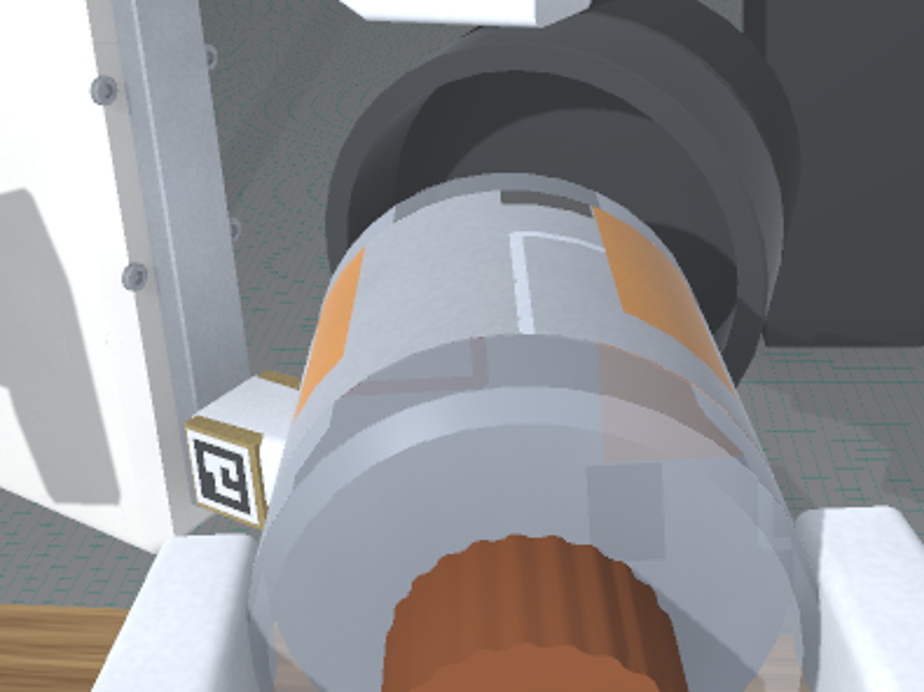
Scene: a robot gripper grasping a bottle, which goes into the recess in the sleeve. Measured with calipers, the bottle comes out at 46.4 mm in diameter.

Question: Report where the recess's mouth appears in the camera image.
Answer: (529, 265)
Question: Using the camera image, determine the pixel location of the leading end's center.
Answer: (506, 345)
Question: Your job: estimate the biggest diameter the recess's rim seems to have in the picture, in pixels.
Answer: 407
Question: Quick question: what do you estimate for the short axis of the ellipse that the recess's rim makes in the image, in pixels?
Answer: 353
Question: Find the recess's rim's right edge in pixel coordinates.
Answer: (736, 301)
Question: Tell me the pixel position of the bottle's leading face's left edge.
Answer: (335, 338)
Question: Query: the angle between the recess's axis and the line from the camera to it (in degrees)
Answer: 29
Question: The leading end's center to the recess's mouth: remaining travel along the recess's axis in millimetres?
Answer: 11 mm
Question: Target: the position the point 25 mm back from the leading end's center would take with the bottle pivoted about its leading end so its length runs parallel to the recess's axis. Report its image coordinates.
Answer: (433, 451)
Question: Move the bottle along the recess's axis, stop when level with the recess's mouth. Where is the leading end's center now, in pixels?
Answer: (531, 308)
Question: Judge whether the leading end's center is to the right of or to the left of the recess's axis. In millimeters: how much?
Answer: 1 mm right
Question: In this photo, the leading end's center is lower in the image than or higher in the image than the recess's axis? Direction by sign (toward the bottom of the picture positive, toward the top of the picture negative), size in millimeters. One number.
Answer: 6
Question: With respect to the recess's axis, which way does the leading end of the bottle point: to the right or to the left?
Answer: left
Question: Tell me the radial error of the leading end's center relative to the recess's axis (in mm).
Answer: 6
